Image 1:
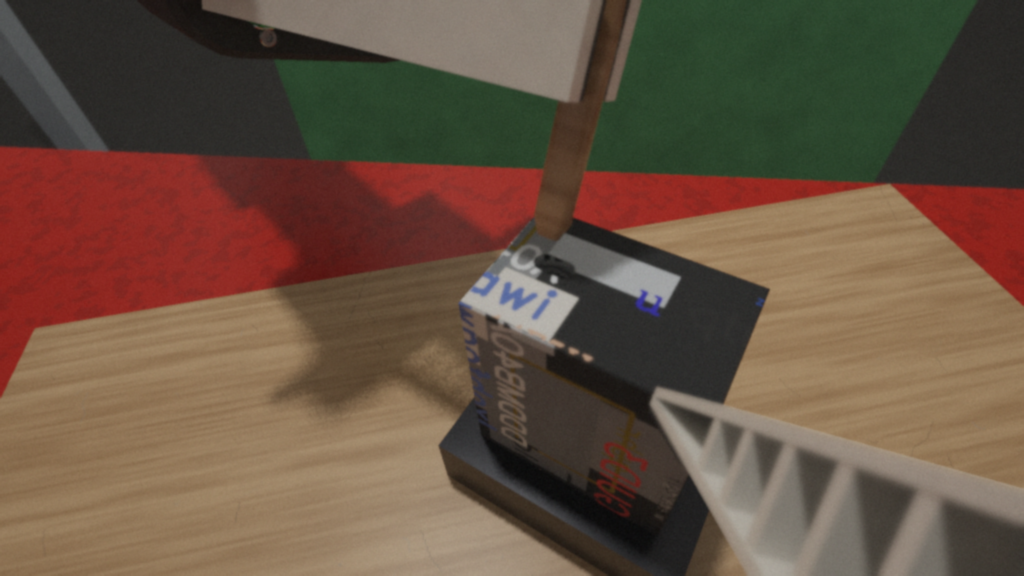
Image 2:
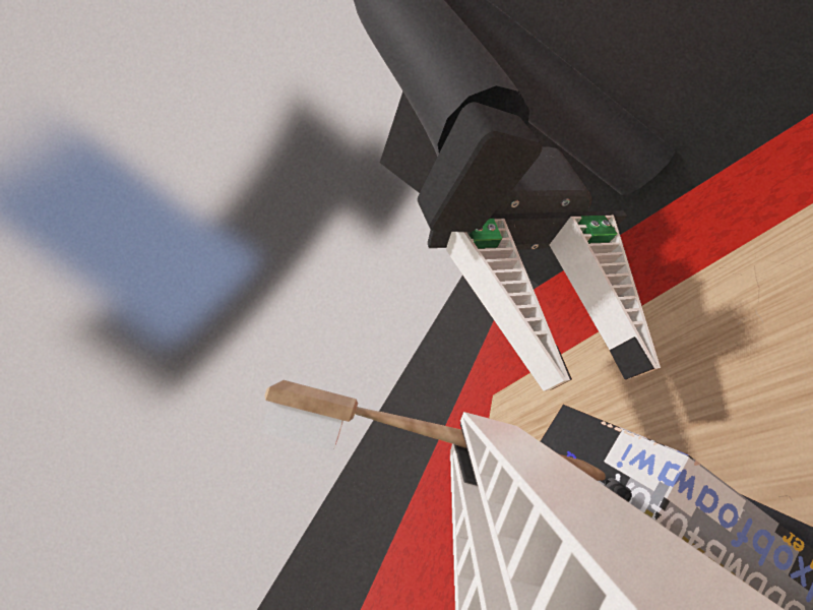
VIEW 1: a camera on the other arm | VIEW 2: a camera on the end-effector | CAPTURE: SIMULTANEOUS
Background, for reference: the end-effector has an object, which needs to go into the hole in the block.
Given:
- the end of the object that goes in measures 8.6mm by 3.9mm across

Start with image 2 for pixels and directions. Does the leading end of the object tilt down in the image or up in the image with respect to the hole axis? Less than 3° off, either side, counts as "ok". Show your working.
Leading end at [599, 473]
50 mm back along its center line: [450, 434]
If it were straight, that would be at [475, 381]
The difference has a component of 58.2 px down in the image
At about 3.24 px/mm, that's 58.2 / 3.24 = 18.0 mm
Its tail end leans asin(18.0 / 50) = 21° that way, so its leading end points up in the image
So: up
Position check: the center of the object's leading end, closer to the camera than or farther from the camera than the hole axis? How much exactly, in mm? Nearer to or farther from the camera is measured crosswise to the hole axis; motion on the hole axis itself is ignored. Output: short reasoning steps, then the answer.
Image 2: leading end at [599, 473], hole at [617, 490]
Image 1: leading end at [548, 236], hole at [554, 266]
Let g be the gap along the axis, d the offset away from image 2's camera, and s the offset downward in image 2
s ≈ -0.8 mm
In image 2 it looks 5.6 mm out along the axis: 0.69 g + 0.72 d = 5.6
In image 1 it looks 6.4 mm out along the axis: 0.69 g - 0.37 d + 0.62 s = 6.4
Solving: g = 9.4 mm, d = -1.2 mm
So: closer, 1.2 mm
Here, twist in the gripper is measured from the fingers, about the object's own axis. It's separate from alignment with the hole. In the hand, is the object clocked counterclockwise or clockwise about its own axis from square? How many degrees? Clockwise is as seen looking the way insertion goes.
counterclockwise, 16°
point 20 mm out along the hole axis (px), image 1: [556, 197]
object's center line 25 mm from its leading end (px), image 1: [575, 120]
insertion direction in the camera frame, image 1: [0.04, 0.66, 0.75]
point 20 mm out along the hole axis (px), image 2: [569, 454]
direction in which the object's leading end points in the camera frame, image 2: [0.96, 0.27, 0.06]
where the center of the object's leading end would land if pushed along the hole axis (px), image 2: [621, 490]
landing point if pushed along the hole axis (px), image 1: [547, 266]
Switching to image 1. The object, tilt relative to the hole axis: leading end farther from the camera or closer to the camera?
closer
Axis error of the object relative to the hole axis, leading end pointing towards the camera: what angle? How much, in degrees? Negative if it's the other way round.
18
